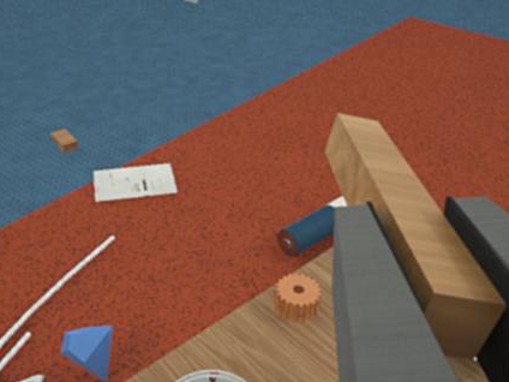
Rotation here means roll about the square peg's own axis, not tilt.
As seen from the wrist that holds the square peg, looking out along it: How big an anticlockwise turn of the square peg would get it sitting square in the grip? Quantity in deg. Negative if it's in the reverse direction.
16

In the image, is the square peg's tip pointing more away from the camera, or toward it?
away

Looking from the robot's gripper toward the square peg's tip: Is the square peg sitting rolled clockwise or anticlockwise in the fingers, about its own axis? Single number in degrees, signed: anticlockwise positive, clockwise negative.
-16

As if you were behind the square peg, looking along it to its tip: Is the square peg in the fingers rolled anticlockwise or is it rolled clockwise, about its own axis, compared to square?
clockwise
